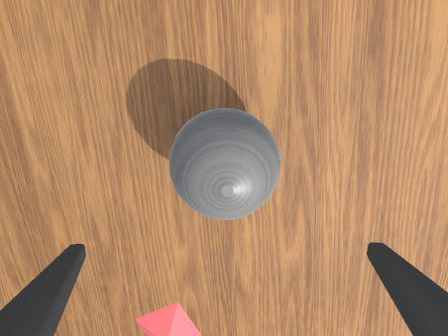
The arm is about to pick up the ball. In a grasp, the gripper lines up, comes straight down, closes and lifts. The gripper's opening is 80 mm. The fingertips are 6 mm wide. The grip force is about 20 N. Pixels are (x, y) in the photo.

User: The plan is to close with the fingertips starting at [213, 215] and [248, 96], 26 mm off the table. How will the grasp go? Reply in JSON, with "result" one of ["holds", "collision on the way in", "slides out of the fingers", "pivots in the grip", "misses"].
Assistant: {"result": "holds"}
